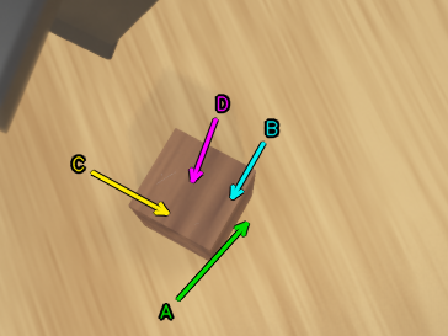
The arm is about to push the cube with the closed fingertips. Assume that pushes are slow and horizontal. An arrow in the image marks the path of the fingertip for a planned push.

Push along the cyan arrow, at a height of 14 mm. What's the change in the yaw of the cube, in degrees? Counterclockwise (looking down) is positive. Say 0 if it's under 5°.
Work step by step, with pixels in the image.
The push goes from [263, 143] to [232, 197].
In the image, it goes mostly down.
The center of mass is at [195, 200].
The push's line passes right of the center of mass.
Pushing down, right of the center of mass, turns it clockwise.
Answer: -30
